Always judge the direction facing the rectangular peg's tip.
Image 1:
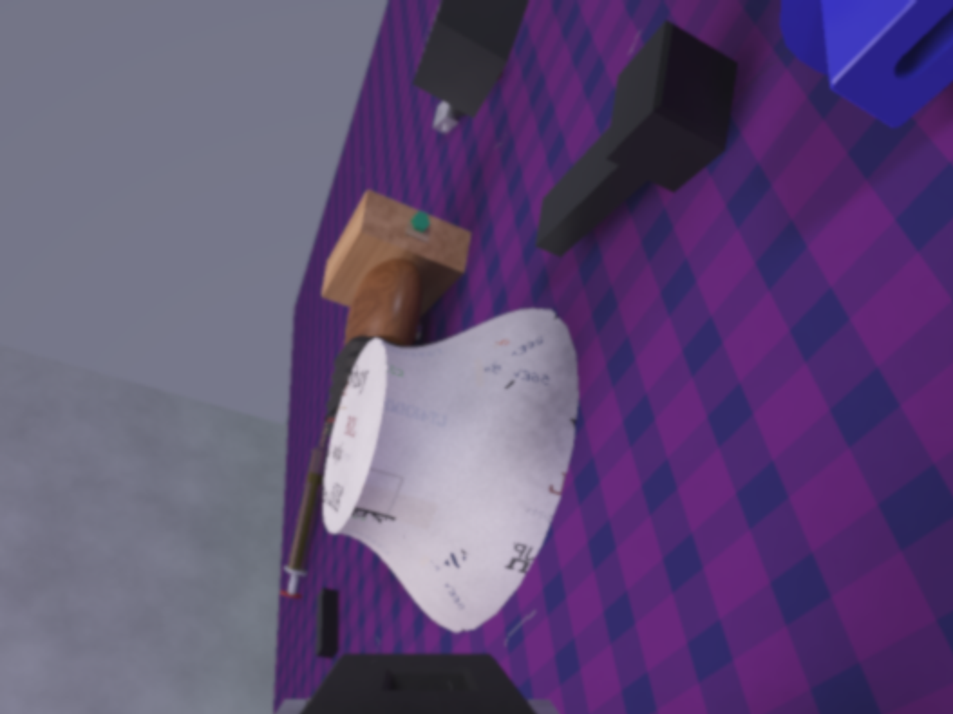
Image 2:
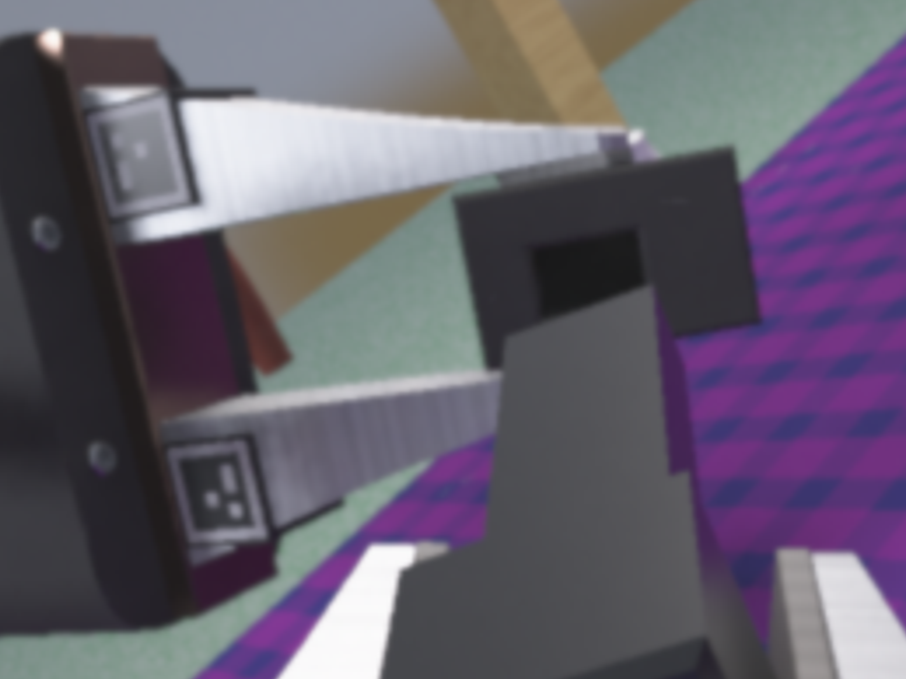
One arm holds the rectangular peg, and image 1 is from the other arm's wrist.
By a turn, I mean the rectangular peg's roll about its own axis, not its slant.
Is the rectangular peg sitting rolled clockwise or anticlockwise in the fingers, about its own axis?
Clockwise
